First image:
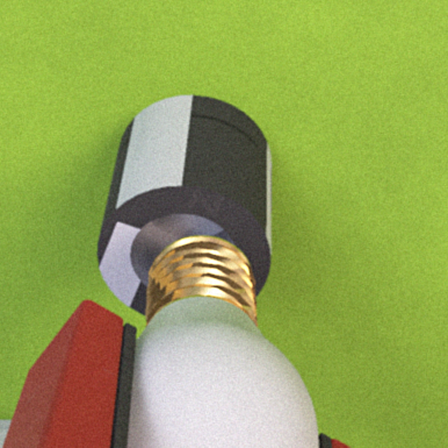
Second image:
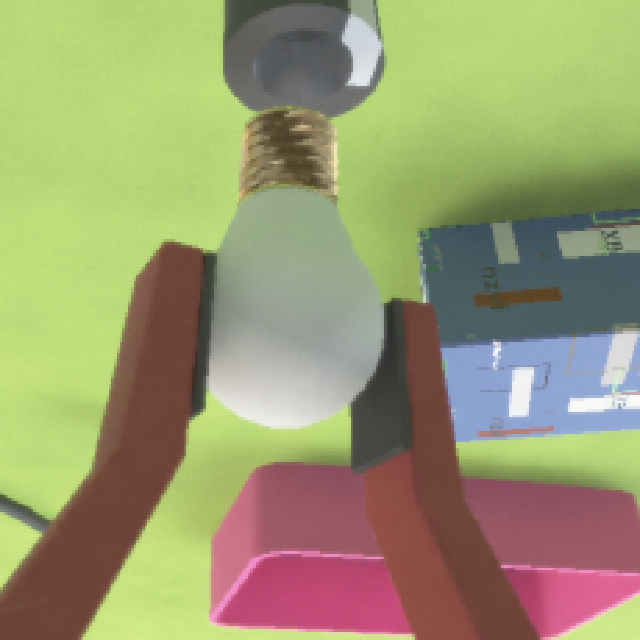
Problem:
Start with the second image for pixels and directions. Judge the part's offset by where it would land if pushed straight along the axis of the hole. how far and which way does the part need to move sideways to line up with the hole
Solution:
3 mm right
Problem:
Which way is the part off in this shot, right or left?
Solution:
It's off to the left.
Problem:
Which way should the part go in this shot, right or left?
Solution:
It should go right.
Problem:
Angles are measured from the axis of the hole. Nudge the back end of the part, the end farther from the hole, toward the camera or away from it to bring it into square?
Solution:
Toward the camera
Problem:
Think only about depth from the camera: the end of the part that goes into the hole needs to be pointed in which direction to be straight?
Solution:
Away from the camera
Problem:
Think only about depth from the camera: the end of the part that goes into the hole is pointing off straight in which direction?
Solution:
Toward the camera
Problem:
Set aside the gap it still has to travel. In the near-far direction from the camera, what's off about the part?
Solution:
It's too far from the camera.
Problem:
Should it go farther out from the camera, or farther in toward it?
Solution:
Farther in toward the camera, 4 mm.
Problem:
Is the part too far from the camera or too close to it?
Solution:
Too far from the camera, by 4 mm.
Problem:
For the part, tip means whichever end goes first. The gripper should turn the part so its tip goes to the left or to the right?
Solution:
So the tip goes to the left.
